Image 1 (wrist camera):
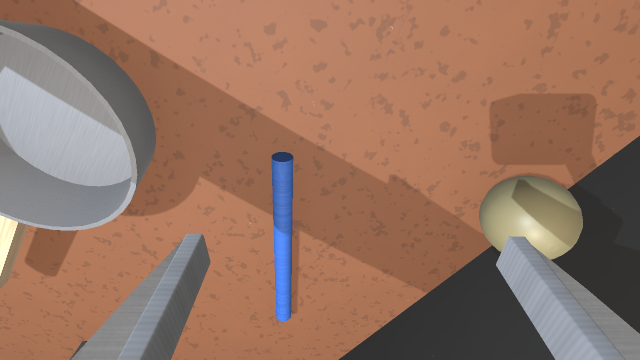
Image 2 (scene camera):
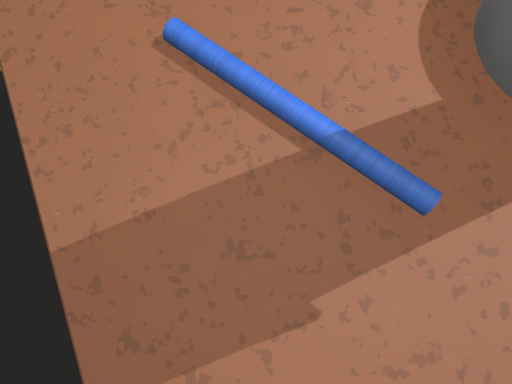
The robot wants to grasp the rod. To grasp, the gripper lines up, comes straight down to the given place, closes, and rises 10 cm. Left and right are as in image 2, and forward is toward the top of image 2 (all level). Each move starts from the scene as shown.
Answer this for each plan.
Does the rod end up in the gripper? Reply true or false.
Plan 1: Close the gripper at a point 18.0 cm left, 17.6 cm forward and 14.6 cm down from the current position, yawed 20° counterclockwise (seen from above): false
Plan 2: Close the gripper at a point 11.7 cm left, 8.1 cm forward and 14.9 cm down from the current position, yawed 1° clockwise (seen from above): false
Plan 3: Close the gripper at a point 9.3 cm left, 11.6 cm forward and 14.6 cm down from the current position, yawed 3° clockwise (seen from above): true
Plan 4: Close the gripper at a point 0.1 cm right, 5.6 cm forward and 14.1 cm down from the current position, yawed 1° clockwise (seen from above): false
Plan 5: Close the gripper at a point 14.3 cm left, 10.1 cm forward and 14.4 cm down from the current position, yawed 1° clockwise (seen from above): false
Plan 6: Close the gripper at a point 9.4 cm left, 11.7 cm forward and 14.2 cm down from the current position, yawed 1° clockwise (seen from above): true
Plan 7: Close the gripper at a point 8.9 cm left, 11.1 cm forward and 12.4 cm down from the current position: false
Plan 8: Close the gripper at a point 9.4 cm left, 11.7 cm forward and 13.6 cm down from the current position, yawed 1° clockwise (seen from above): false
